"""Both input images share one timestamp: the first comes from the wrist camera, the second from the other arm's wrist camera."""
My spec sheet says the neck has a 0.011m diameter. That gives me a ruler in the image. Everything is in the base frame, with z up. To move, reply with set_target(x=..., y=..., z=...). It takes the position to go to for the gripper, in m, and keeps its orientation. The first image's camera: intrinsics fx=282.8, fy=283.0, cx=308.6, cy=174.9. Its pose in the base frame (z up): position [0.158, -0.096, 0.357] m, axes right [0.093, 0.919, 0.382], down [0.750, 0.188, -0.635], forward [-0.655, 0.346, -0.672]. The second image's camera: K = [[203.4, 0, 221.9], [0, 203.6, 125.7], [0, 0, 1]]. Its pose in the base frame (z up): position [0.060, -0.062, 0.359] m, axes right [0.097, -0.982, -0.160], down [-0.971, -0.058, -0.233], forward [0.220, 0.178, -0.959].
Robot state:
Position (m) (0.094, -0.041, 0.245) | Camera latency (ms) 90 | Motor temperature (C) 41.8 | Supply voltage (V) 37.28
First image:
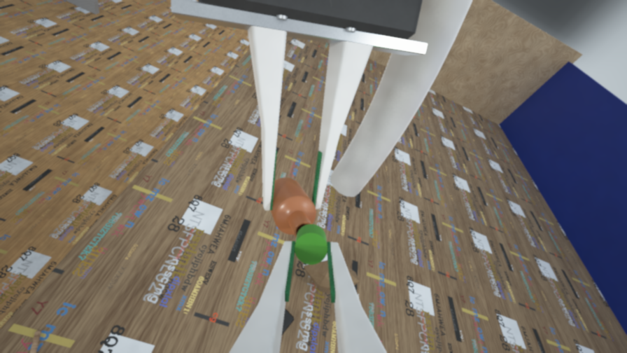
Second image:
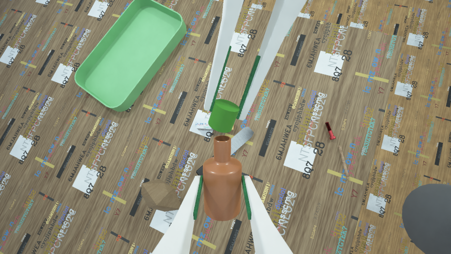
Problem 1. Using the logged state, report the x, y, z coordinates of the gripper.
(0.094, -0.041, 0.245)
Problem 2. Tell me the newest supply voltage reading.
37.28 V
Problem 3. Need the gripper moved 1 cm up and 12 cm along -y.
set_target(x=0.094, y=-0.161, z=0.255)
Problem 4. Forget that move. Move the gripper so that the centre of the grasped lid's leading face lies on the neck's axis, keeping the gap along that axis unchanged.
set_target(x=0.094, y=-0.042, z=0.244)
